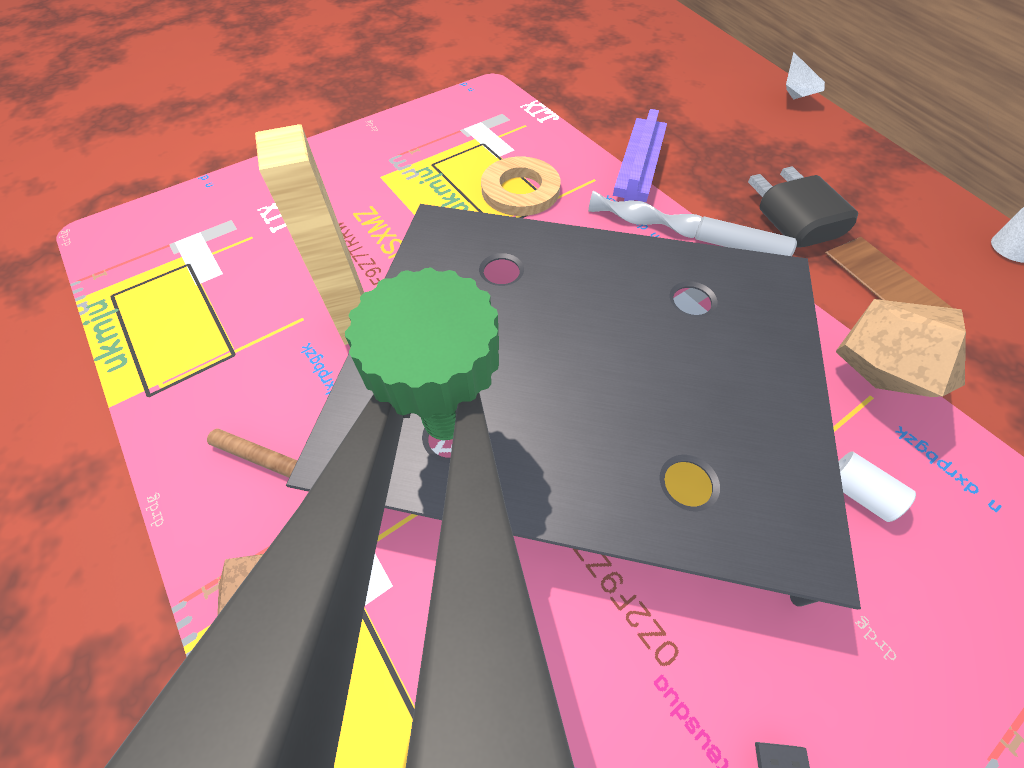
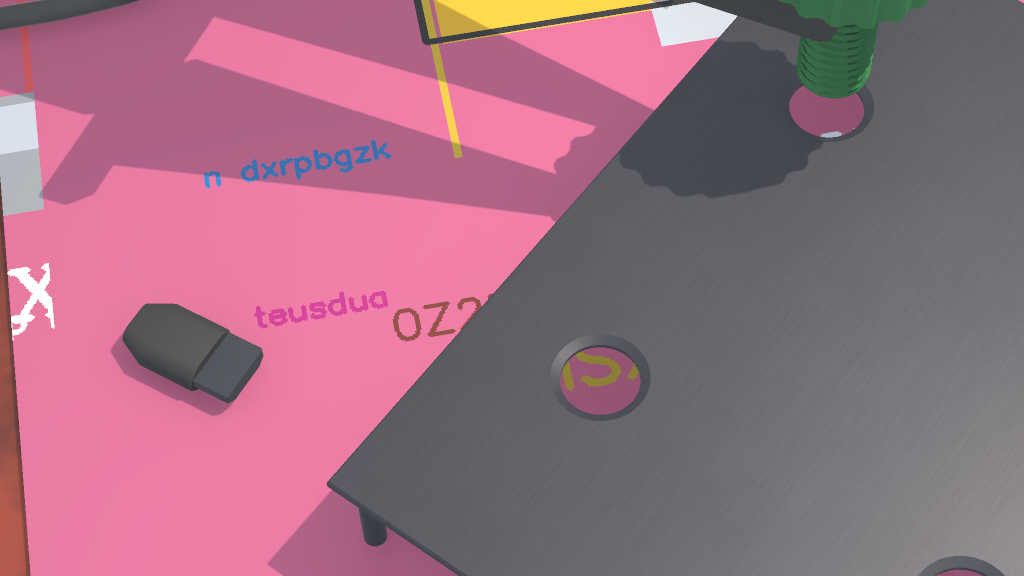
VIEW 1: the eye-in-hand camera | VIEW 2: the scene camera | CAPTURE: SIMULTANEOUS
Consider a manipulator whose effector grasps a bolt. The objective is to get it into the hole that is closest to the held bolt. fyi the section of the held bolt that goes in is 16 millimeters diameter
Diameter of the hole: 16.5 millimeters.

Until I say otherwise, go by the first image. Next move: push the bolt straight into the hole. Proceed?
Yes. It's lined up and straight, so slide it straight in.
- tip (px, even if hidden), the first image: (446, 420)
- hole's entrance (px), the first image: (450, 435)
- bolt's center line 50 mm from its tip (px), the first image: (424, 330)
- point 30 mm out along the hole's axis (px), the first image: (440, 393)
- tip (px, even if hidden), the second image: (832, 71)
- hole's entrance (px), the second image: (827, 104)
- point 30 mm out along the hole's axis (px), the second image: (840, 17)
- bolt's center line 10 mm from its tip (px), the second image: (837, 42)
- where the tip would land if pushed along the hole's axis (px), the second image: (827, 104)
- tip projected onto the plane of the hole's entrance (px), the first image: (450, 435)
